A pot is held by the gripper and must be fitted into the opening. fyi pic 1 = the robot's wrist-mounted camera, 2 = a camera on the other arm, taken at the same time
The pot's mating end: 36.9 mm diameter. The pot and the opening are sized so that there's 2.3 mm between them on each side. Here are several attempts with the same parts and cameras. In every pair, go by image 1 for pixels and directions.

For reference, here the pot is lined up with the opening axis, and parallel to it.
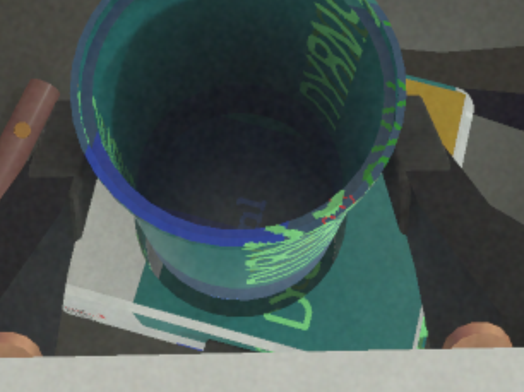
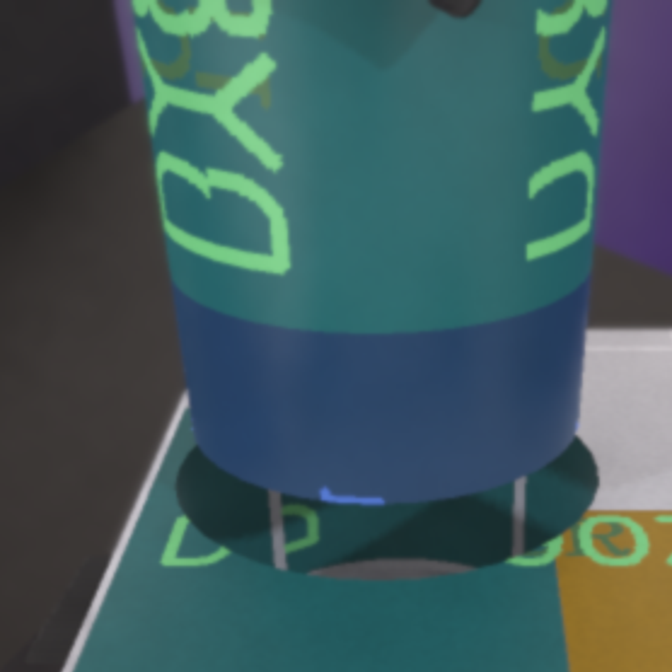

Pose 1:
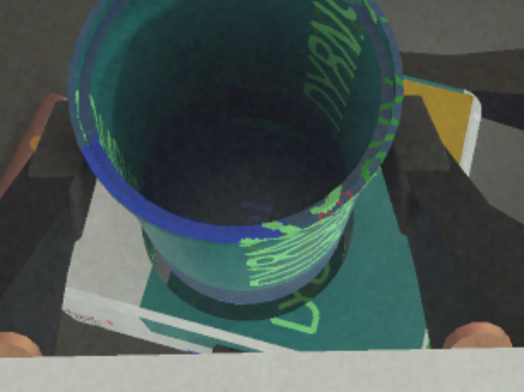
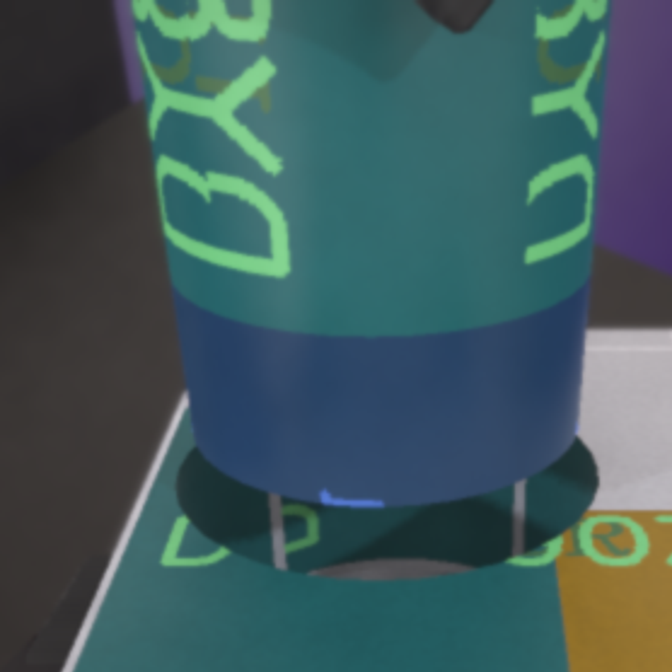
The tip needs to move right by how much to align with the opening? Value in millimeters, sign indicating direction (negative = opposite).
0
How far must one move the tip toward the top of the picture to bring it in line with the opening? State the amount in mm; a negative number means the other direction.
0
